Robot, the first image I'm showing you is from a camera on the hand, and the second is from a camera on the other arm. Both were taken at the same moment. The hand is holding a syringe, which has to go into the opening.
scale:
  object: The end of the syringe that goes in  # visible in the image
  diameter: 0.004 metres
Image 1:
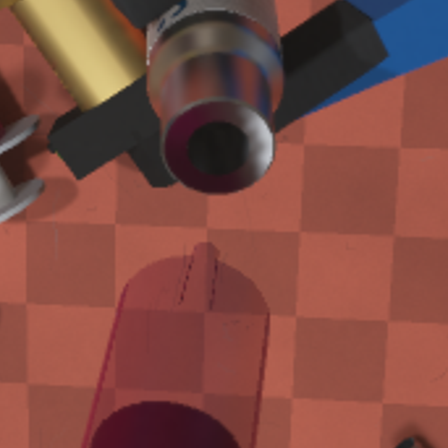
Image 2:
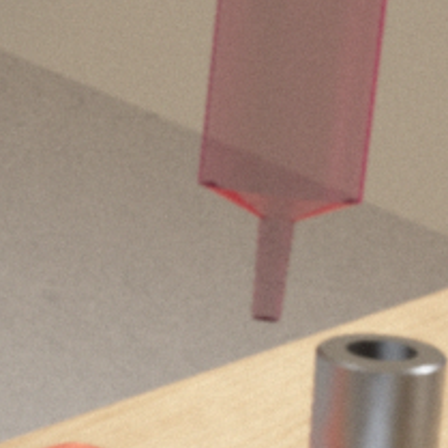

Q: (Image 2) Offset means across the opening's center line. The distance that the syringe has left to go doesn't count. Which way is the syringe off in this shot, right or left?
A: It's off to the left.
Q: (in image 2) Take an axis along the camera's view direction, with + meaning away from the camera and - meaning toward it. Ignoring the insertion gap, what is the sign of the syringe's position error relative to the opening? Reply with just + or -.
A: +
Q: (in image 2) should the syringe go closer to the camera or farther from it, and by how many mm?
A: closer to the camera, 8 mm
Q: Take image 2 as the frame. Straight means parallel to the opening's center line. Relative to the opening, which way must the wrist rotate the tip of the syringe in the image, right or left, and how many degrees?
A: Right, 2.8 degrees
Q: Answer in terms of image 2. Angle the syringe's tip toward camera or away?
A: away
